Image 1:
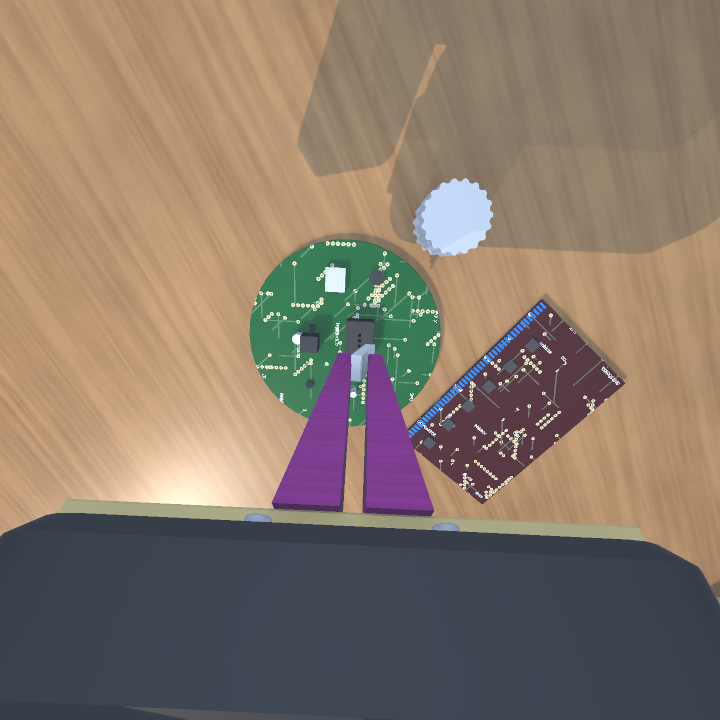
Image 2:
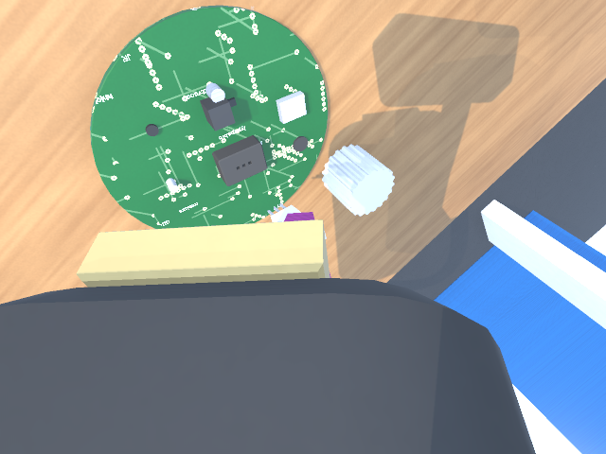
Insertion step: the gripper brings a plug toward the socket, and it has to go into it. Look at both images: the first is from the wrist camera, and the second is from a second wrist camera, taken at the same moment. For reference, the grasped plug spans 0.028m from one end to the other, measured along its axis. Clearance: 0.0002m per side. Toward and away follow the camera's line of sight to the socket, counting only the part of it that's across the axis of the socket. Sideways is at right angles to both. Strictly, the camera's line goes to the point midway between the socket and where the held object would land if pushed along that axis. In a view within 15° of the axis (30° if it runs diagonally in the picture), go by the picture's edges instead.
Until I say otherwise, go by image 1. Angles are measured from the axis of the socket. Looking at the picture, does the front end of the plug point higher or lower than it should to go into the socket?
lower
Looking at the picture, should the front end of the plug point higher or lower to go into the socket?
higher
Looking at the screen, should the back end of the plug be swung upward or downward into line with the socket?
downward
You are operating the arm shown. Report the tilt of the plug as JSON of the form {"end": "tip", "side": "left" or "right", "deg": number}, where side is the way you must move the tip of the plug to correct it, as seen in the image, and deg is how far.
{"end": "tip", "side": "left", "deg": 13}
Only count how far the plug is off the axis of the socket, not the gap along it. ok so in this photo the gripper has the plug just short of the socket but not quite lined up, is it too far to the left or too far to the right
too far to the right
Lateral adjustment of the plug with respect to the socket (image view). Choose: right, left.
Left
